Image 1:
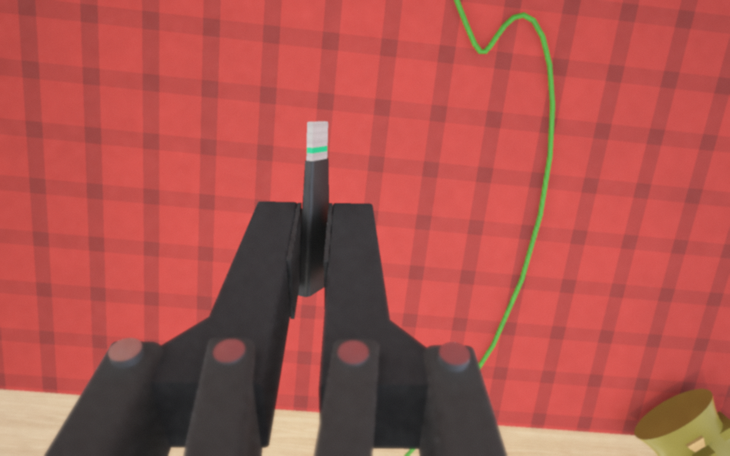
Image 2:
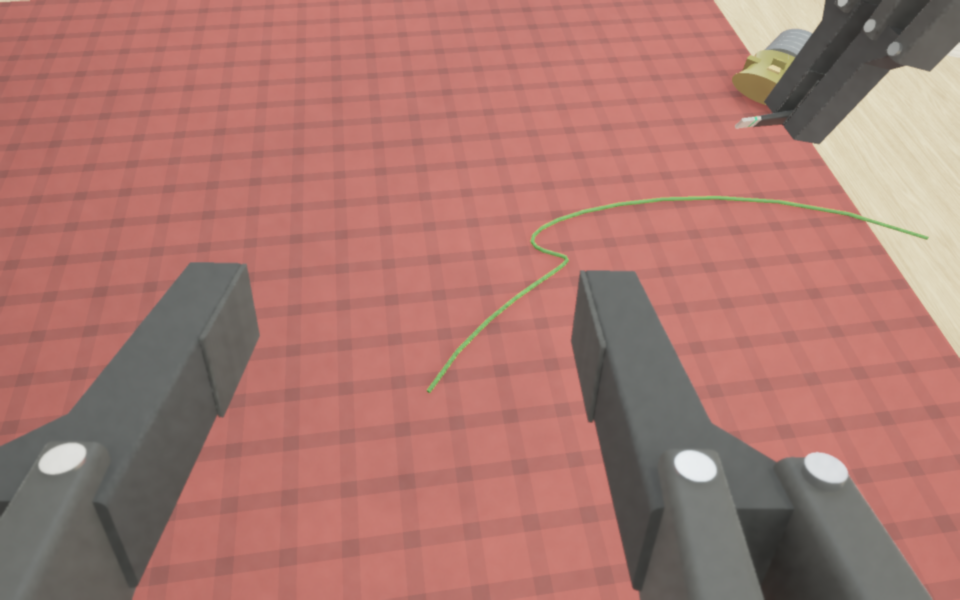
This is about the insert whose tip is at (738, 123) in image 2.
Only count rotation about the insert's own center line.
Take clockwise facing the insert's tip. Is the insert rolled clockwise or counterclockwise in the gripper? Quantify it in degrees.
clockwise, 26°

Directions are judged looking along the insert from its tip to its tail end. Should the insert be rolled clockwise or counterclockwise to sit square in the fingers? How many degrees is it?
counterclockwise, 26°

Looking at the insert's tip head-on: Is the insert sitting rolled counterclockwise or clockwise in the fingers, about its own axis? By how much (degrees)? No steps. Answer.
clockwise, 26°

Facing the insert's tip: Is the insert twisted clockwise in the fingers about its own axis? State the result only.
yes
